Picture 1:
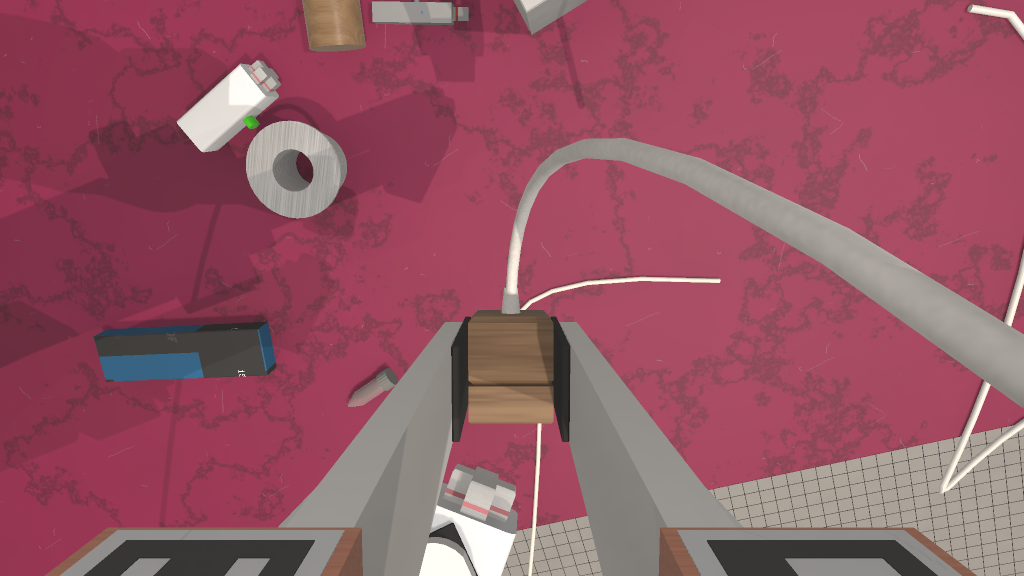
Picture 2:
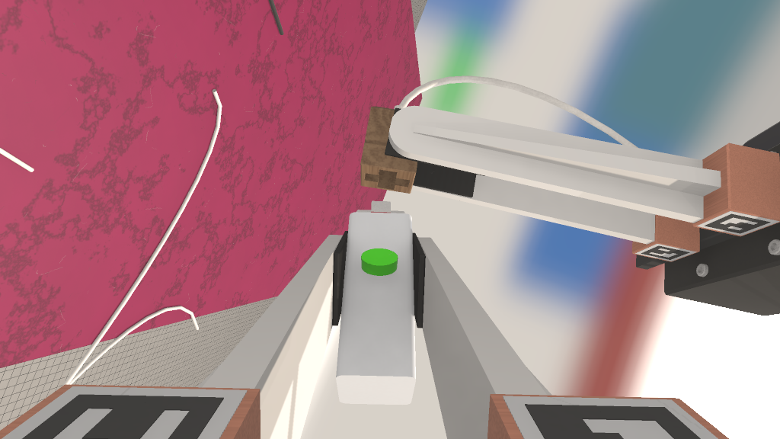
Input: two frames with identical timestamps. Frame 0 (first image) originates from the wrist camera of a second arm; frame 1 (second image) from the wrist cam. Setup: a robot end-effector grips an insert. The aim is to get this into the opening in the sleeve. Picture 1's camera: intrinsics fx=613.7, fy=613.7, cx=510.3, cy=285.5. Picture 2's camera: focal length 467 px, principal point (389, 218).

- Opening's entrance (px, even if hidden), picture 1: (510, 412)
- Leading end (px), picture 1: (486, 477)
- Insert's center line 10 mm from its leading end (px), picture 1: (471, 517)
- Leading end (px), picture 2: (380, 215)
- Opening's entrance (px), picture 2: (386, 180)
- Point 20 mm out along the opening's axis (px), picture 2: (378, 233)
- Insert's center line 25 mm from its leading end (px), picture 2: (378, 280)
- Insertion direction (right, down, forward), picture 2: [0.15, -0.94, 0.32]
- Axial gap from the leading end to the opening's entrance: 15.7 mm
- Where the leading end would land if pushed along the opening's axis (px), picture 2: (387, 173)
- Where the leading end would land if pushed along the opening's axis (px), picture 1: (485, 412)
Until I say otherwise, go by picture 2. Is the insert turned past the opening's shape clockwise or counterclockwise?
counterclockwise
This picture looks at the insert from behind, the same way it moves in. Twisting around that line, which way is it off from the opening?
Counterclockwise.
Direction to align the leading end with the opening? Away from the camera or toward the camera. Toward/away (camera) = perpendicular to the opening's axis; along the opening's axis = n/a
Away
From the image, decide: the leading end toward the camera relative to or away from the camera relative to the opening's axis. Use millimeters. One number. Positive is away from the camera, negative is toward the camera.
-5.9
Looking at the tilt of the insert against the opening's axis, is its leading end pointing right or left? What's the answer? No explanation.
Left
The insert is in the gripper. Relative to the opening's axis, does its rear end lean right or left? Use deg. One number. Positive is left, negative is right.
-6
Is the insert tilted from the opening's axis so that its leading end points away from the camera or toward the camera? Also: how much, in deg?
20 degrees away
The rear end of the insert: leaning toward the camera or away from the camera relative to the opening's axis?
Toward
